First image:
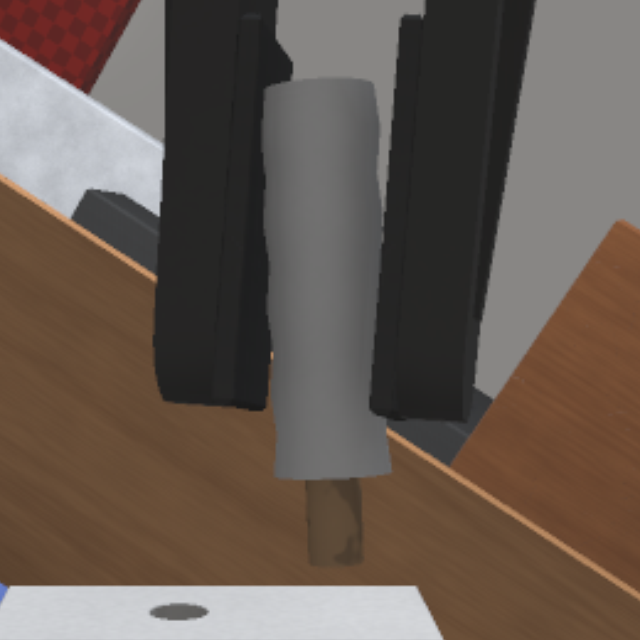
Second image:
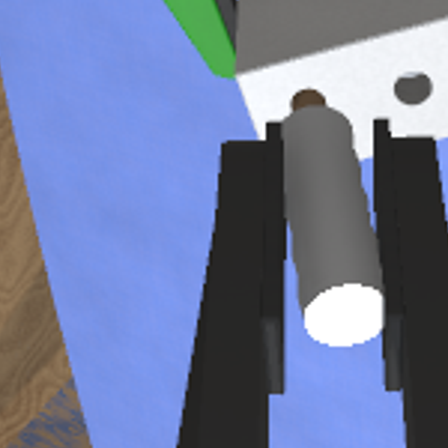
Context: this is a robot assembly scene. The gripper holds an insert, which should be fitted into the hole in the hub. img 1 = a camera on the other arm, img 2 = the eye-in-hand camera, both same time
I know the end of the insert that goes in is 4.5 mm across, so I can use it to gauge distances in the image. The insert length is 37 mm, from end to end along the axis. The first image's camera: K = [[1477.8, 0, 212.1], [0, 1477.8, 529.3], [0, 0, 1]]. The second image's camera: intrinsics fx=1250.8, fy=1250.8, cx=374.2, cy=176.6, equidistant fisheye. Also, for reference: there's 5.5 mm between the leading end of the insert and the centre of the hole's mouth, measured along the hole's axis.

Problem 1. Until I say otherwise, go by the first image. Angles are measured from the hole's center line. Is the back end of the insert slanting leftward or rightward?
It slants leftward.
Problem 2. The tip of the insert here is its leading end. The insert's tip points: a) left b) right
b
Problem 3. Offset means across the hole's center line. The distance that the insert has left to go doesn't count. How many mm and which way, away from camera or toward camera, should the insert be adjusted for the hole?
4.8 mm away from the camera.
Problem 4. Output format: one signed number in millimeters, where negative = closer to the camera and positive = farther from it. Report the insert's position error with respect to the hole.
-4.8
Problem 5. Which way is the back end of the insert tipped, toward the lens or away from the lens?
Away from the lens
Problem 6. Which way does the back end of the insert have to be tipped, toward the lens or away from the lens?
Toward the lens
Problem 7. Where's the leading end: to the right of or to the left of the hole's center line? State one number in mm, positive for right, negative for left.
13.0
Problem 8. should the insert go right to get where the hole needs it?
no
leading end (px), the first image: (336, 563)
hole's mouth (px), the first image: (178, 611)
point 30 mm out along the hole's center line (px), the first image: (176, 253)
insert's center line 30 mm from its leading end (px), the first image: (321, 185)
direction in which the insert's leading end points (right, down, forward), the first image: [0.05, 0.99, 0.11]
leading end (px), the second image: (307, 102)
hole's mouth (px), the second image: (413, 88)
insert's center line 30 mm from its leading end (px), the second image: (337, 266)
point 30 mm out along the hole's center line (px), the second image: (440, 224)
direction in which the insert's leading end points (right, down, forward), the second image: [-0.15, -0.63, 0.76]
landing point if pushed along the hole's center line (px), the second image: (306, 80)
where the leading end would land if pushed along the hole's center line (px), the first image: (335, 629)
